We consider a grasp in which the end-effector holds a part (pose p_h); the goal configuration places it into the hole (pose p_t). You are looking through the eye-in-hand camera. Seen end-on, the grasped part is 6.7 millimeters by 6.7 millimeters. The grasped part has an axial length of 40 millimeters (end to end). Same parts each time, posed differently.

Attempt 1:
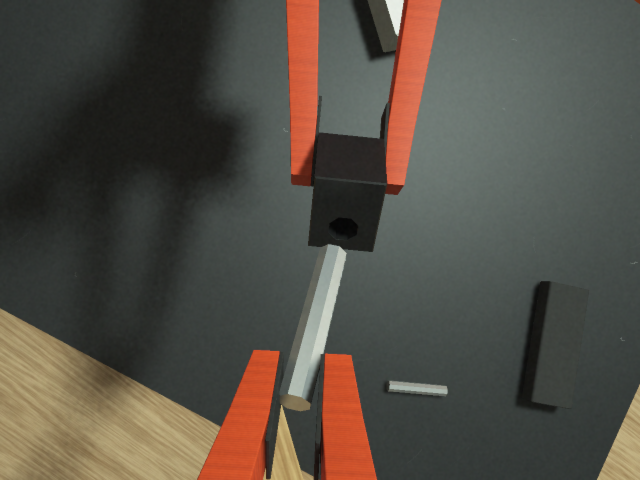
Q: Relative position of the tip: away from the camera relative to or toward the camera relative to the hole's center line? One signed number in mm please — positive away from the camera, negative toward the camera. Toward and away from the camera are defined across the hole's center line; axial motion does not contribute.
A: -2.0
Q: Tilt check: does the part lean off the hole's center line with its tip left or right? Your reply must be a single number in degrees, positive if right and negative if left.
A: +9
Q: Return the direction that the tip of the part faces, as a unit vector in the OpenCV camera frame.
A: [0.21, -0.73, 0.65]

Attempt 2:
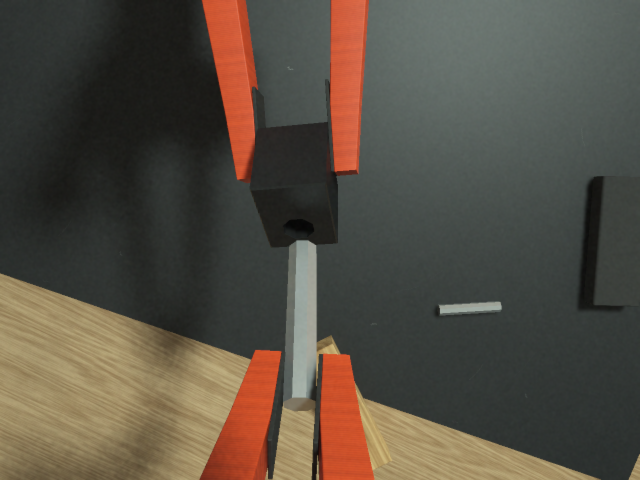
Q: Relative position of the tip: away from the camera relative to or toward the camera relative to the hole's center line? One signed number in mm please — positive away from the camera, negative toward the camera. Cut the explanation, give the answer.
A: -0.4
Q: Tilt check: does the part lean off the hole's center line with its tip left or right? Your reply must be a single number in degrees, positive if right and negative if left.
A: -1
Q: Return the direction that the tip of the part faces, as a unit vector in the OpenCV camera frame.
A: [-0.01, -0.77, 0.64]

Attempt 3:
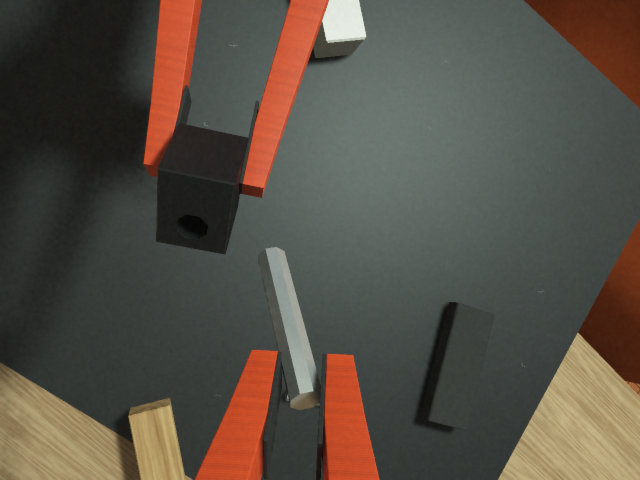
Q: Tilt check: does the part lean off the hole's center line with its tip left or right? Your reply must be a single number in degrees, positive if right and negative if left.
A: -17
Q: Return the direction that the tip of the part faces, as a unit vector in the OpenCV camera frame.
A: [-0.24, -0.70, 0.67]

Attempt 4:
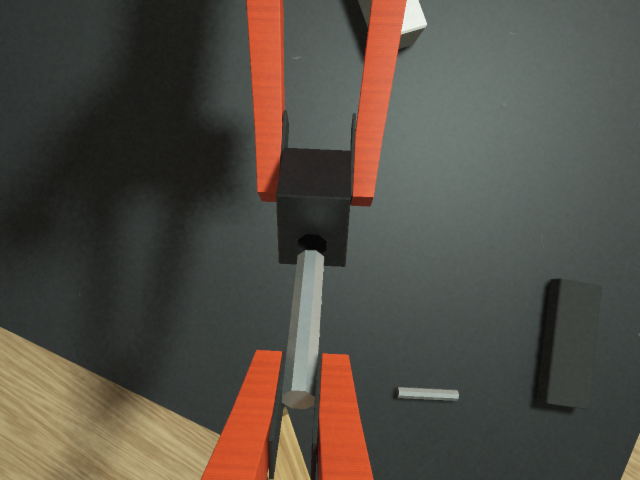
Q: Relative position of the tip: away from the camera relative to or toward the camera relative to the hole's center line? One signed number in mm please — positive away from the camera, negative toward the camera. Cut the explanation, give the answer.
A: 0.0
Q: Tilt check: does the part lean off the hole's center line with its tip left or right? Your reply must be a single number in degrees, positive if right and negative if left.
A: 0
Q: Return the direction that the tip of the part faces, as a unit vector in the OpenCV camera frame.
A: [0.05, -0.67, 0.74]

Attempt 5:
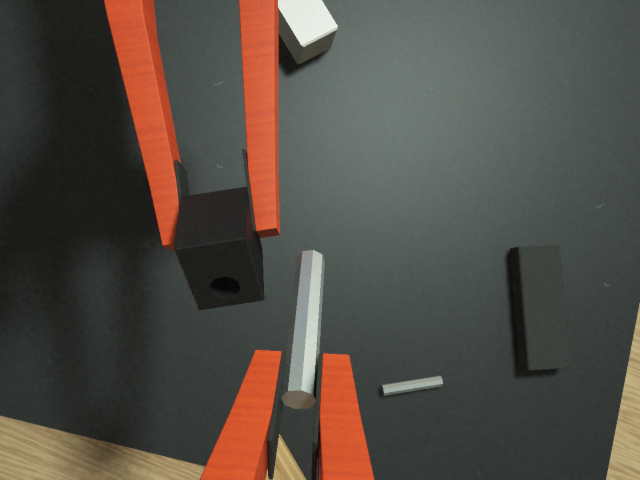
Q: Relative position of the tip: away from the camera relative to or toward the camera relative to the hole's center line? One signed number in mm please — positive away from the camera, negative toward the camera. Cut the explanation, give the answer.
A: -10.0
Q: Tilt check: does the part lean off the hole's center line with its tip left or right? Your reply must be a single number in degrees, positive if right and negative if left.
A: +9
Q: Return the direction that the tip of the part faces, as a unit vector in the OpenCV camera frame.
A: [0.05, -0.67, 0.74]

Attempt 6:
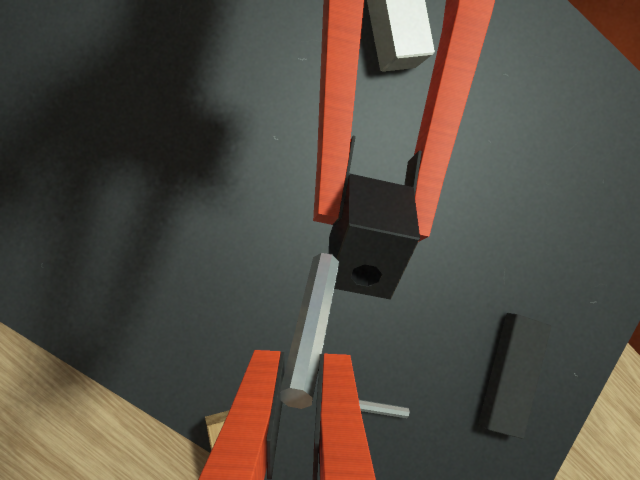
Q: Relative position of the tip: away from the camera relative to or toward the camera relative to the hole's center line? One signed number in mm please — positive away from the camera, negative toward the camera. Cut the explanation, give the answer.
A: -5.9
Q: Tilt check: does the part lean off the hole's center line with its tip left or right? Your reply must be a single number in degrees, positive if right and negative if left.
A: +6
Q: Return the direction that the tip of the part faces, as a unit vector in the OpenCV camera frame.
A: [0.15, -0.64, 0.75]

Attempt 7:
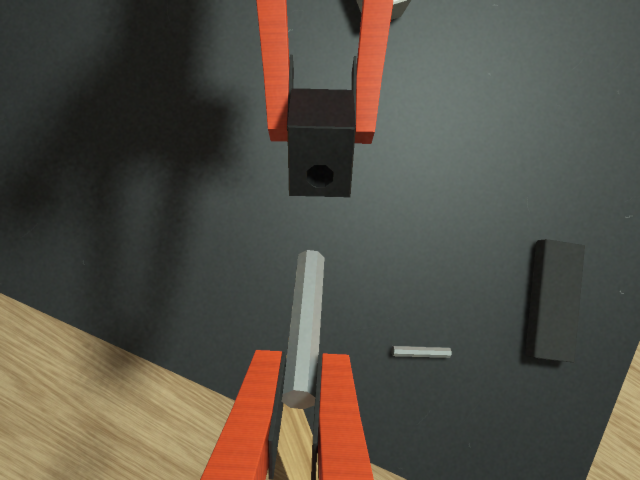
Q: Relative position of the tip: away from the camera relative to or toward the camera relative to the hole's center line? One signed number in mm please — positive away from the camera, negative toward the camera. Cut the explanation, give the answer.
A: +5.8
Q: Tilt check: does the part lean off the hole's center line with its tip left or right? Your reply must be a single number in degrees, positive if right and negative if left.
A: +2
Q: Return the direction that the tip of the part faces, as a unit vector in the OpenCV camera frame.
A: [0.05, -0.67, 0.74]

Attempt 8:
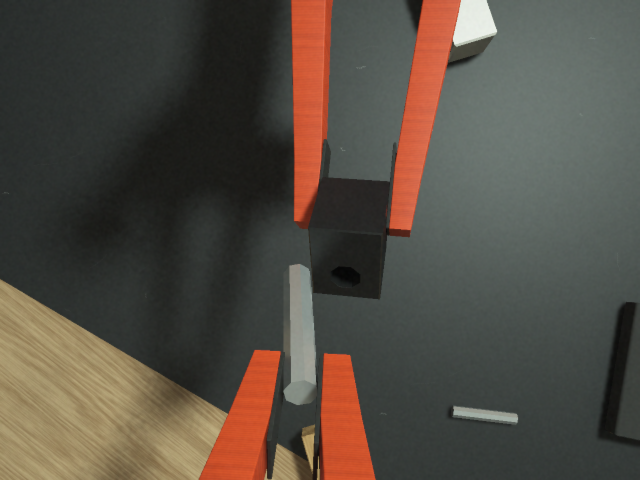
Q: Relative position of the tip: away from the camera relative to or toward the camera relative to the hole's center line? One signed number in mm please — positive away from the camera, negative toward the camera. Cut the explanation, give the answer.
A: +2.1
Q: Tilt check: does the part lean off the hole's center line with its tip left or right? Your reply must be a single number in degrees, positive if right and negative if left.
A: -11
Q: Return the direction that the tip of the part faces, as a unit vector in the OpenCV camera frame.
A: [-0.06, -0.53, 0.85]
